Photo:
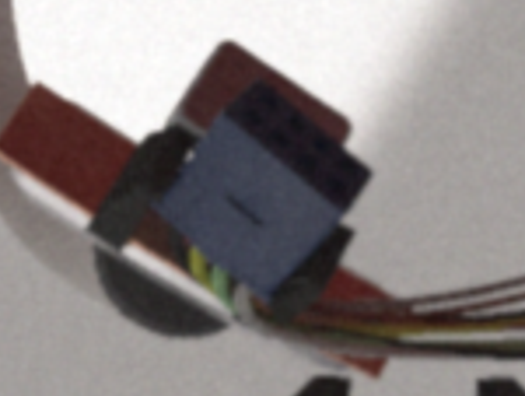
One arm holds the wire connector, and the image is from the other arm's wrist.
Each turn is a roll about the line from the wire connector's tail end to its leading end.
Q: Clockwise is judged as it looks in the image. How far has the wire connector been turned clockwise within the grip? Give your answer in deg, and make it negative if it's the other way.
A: 12
